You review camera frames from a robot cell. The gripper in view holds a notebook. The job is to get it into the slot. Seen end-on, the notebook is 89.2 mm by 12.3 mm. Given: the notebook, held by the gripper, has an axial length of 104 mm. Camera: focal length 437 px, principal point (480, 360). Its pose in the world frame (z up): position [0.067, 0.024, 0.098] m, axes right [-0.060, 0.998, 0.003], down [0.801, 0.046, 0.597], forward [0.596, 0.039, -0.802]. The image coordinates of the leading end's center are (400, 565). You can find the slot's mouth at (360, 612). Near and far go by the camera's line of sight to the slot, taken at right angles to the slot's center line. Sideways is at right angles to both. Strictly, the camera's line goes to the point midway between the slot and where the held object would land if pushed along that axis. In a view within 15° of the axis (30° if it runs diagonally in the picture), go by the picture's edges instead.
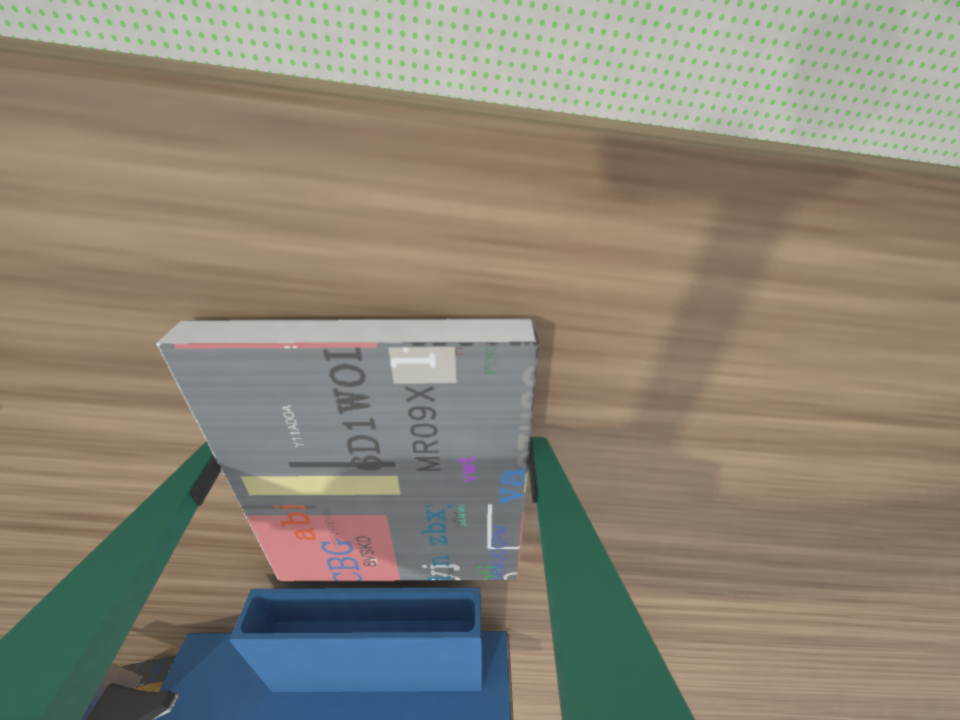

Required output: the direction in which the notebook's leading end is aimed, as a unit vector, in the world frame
[1.00, 0.06, 0.02]
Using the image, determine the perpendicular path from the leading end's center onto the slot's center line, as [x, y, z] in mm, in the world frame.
[1.2, -17.8, 6.5]
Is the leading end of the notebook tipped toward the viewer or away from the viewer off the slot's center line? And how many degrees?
Toward, 1°
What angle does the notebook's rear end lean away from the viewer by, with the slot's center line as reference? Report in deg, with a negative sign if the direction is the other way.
1
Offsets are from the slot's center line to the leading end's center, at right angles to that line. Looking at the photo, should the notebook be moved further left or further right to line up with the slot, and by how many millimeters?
Further left, 18.8 mm
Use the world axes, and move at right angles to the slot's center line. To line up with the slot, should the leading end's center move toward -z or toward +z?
+z
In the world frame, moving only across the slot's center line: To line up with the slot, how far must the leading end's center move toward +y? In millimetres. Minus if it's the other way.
-17.8
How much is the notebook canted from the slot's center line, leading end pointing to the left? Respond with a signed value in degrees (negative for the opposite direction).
1
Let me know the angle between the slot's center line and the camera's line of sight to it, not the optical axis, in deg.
27°
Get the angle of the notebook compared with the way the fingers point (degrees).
92°
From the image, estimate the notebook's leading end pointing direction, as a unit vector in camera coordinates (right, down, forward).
[0.00, 0.82, 0.58]
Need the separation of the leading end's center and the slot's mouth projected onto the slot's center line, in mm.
23.8 mm
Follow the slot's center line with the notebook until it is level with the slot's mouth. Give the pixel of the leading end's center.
(406, 595)
